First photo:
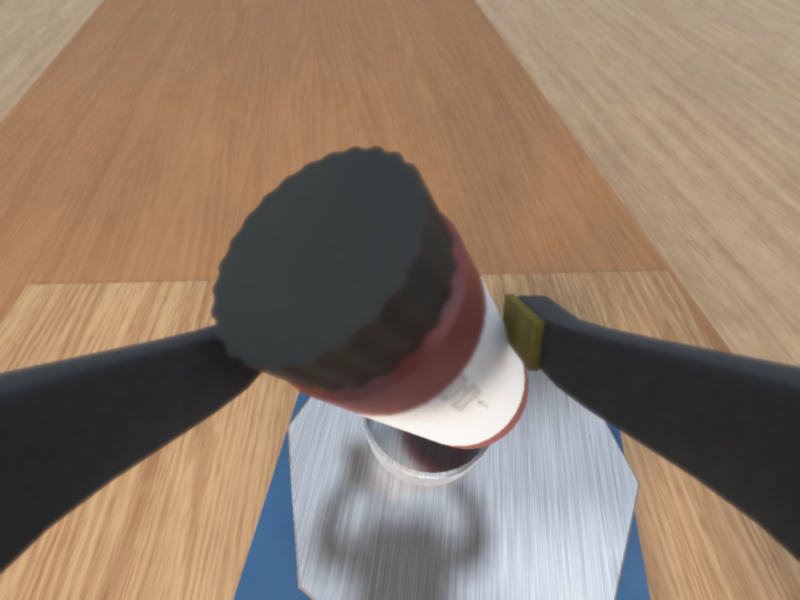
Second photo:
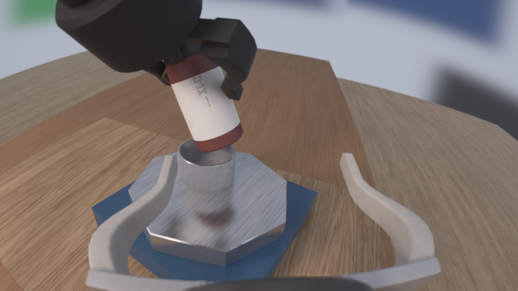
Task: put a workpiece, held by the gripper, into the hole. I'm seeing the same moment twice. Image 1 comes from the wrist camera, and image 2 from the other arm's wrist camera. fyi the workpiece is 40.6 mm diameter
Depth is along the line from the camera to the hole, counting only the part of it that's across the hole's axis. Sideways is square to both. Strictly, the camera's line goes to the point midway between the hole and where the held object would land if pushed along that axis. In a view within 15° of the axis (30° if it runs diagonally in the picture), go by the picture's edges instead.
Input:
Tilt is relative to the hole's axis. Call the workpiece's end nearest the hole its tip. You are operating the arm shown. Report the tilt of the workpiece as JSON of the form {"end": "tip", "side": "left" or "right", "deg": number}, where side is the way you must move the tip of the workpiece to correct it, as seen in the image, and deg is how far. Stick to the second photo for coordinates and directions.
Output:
{"end": "tip", "side": "left", "deg": 24}
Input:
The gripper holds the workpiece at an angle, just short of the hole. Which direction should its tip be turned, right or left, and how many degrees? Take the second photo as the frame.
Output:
Left, 24 degrees
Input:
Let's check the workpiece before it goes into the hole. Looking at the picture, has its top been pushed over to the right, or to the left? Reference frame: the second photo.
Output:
Left
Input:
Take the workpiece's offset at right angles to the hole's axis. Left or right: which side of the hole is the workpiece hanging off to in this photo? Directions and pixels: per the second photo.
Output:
right
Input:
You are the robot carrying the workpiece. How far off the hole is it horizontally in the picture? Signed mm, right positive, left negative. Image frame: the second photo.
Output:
+11 mm
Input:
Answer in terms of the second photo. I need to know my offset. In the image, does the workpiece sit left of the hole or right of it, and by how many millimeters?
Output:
Right of it, 11 mm
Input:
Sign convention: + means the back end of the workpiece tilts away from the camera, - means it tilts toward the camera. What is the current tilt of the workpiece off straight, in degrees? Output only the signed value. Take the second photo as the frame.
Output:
+8
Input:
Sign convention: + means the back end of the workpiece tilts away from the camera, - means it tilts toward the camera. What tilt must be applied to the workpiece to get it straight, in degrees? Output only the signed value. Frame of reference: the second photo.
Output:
-8
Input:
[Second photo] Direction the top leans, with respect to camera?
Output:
Away from the camera.
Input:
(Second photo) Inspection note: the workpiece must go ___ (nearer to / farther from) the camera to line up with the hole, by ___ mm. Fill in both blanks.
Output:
Farther from, 4 mm
